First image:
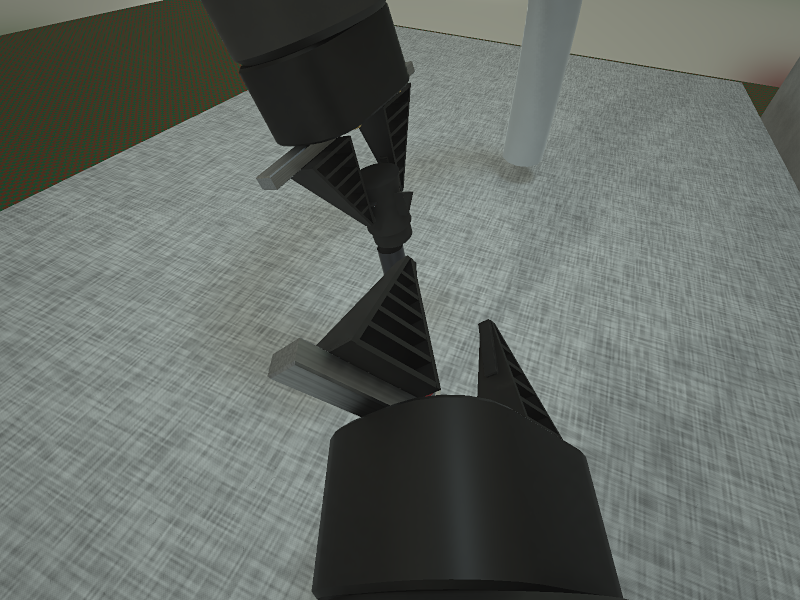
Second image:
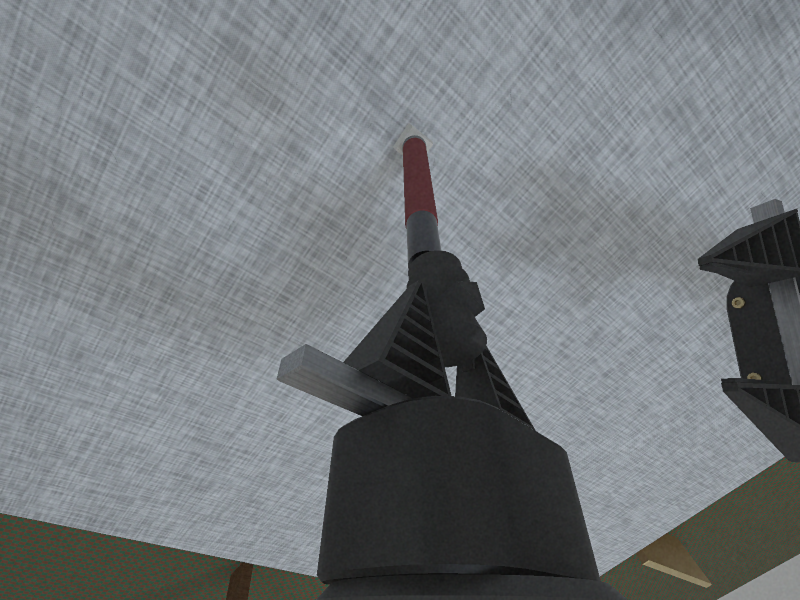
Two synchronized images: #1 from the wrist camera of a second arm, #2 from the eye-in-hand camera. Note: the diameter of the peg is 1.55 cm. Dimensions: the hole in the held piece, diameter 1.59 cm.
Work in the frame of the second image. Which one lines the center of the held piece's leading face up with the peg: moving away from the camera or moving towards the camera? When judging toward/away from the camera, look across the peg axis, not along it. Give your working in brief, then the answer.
The second image: leading end at (434, 271), peg at (425, 265)
The first image: leading end at (393, 235), peg at (389, 246)
Let g be the gap along the axis, d the offset away from the second image's camera, and s the offset to the right in the second image
s ≈ 3.6 mm
In the second image it looks 2.8 mm out along the axis: 0.59 g + 0.8 d - 0.01 s = 2.8
In the first image it looks 5.4 mm out along the axis: 0.84 g - 0.14 d - 0.52 s = 5.4
Solving: g = 8.2 mm, d = -2.5 mm
=> away
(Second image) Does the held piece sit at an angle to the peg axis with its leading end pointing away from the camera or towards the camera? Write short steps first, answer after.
If it were straight, the held piece would be seen about 38° from end-on
It's seen about 42° from end-on
Its tail end leans 42 - 38 = 4° away from the camera, so its leading end points towards the camera
=> towards
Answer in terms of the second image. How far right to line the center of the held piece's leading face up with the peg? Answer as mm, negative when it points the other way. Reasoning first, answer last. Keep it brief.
Leading end at (434, 271), peg at (425, 265)
Gap along the axis ≈ 8.2 mm
Pushed straight on, it lands at (433, 259)
Its miss has a component of 8.3 px right
Scale that way ≈ 2.32 px/mm
Offset = 8.3 / 2.32 = 3.6 mm
=> -3.6
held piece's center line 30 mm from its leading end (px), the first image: (379, 190)
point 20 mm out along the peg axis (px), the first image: (382, 216)
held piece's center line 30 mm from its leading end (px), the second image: (446, 326)
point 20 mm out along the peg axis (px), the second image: (428, 295)
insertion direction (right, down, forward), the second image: [-0.01, -0.66, 0.75]
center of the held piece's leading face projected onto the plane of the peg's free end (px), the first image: (396, 247)
